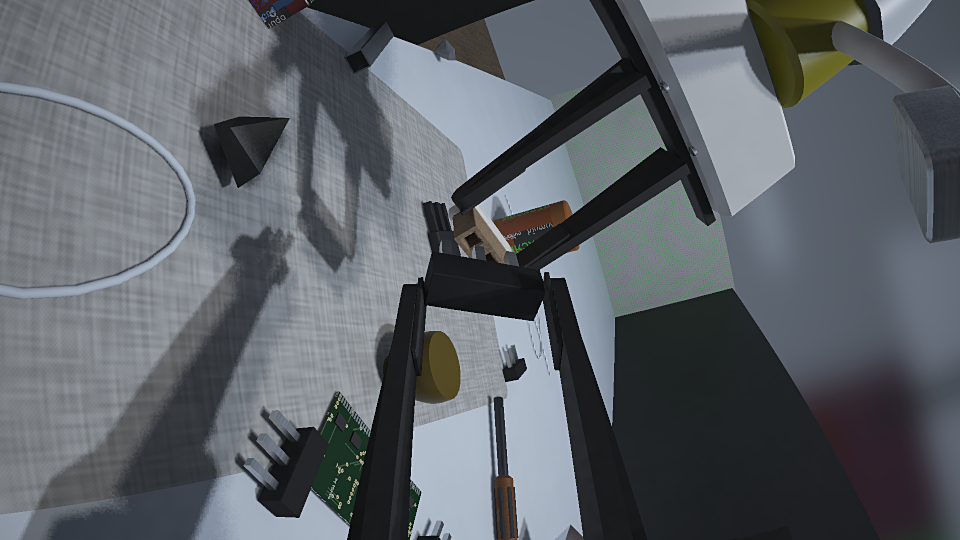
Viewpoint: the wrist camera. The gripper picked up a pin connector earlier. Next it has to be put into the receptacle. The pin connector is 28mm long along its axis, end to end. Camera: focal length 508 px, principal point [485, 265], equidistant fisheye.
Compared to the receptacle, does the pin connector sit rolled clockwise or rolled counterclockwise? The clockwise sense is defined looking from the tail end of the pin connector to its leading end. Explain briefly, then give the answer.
Across its leading end, its midline runs from [440, 243] to [513, 256]
Matched to the receptacle, that would run from [456, 222] to [497, 275]
So it's rolled about 43° counterclockwise
Final answer: counterclockwise
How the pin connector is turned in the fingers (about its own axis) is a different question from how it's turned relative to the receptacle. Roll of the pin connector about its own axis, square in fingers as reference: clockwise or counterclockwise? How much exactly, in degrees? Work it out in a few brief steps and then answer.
Across its leading end, its midline runs from [440, 243] to [513, 256]
Square in the fingers, that would run from [439, 253] to [515, 246]
So it's rolled about 17° clockwise
Final answer: 17° clockwise
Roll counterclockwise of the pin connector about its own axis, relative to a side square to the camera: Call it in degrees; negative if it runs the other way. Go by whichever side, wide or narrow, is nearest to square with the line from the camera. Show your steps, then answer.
Across its leading end, its midline runs from [440, 243] to [513, 256]
Square to the camera, that would run from [440, 256] to [515, 243]
So it's rolled about 23° clockwise
Final answer: -23
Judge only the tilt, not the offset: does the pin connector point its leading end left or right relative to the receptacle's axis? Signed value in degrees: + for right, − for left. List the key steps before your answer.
Leading end at [477, 249]
20 mm back along its center line: [483, 283]
If it were straight, that would be at [483, 283]
The difference has a component of 0.0 px right
At about 3.05 px/mm, that's 0.0 / 3.05 = 0.0 mm
Its tail end leans asin(0.0 / 20) = 0° that way
Final answer: 0
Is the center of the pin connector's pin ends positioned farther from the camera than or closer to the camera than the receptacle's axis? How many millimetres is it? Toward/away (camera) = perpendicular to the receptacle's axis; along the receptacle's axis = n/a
18.4 mm closer
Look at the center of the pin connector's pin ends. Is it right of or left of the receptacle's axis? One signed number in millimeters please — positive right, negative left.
-2.9
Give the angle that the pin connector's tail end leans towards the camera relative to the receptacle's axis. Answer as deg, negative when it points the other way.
0
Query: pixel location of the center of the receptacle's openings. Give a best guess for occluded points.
[487, 261]
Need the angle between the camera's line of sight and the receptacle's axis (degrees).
35
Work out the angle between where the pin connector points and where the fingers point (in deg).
5
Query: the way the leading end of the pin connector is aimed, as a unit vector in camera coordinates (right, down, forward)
[-0.10, -0.57, 0.81]
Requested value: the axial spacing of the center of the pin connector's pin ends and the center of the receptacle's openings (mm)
17.9
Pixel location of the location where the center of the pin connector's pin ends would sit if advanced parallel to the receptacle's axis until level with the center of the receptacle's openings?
[473, 224]
